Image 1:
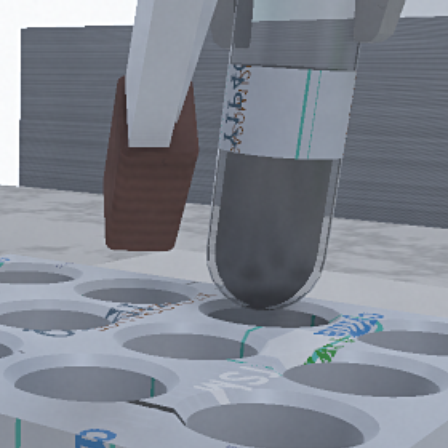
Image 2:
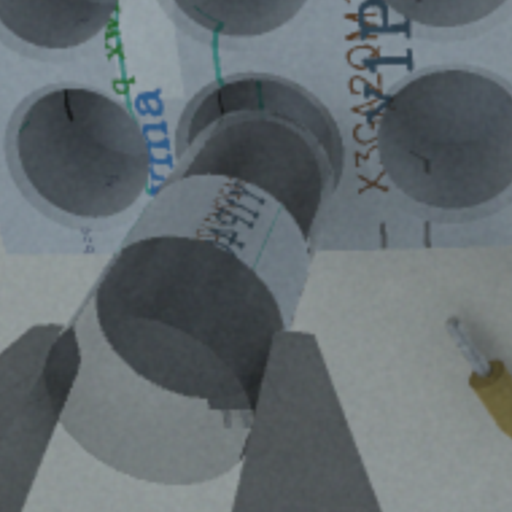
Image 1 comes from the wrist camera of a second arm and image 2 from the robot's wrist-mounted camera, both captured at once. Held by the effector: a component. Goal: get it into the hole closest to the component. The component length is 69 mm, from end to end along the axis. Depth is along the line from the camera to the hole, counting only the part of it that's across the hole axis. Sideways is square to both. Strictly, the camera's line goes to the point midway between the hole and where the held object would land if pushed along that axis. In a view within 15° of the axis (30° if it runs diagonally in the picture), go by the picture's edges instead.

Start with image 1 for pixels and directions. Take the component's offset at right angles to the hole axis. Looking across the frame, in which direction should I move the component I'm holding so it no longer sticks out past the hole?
To the right.
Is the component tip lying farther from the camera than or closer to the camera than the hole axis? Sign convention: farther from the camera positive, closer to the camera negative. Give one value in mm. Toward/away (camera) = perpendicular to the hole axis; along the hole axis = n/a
+1.3
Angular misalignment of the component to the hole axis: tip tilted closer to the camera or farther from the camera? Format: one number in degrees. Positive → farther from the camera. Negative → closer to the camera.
+1
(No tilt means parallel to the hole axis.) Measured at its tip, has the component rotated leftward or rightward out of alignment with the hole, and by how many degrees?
Leftward, 3°
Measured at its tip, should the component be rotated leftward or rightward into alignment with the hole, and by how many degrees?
Rightward, 3°
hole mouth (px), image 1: [268, 311]
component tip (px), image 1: [257, 308]
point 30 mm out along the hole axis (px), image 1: [280, 175]
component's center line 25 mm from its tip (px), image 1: [273, 196]
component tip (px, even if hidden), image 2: [272, 154]
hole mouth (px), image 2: [258, 153]
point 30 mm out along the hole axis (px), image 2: [223, 236]
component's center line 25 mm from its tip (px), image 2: [237, 222]
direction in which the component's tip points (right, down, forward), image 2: [0.12, -0.41, 0.90]
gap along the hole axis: 0.3 mm
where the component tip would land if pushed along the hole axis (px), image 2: [273, 153]
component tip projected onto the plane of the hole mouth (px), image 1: [257, 309]
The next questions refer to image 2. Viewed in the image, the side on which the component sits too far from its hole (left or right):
Right
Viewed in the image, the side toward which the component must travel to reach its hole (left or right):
Left
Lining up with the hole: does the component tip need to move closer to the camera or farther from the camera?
farther
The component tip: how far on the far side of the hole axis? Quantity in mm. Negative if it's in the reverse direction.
-1.1
